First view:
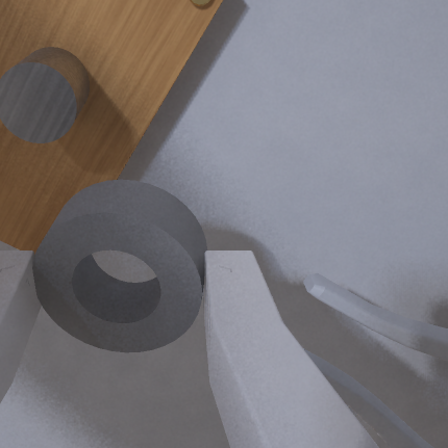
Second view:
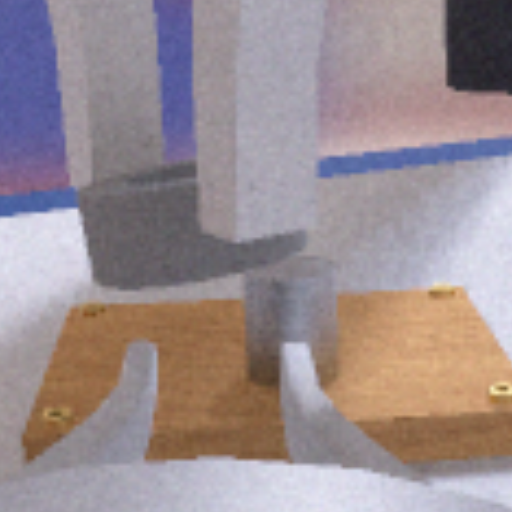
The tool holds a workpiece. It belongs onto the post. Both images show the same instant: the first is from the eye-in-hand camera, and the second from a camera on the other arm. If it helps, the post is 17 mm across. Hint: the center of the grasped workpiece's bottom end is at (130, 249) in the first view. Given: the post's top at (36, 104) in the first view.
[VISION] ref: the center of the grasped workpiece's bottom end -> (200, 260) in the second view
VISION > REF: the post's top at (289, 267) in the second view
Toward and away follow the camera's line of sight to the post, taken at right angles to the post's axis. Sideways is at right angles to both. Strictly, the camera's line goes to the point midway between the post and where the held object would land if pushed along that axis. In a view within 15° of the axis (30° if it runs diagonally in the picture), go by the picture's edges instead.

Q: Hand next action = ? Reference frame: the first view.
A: Tilt the workpiece's tail end 4.9° right and 7.0° closer to the camera, pivoting on its leading end. Move the workpiece 29.5 mm left and 18.6 mm closer to the camera. Then slide it straight on.
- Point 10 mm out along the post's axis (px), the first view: (24, 116)
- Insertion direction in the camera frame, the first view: [0.00, -0.46, 0.89]
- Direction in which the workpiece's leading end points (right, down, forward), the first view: [0.13, -0.53, 0.84]
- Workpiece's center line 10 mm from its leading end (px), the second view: (188, 198)
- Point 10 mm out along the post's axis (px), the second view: (287, 213)
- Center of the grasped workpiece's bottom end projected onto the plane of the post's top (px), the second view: (204, 323)
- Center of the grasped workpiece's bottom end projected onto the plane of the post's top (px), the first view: (133, 228)
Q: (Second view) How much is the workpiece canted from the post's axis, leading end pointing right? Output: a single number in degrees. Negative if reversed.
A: 7.6
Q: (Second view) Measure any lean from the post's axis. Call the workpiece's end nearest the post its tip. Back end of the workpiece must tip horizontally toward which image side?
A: Right
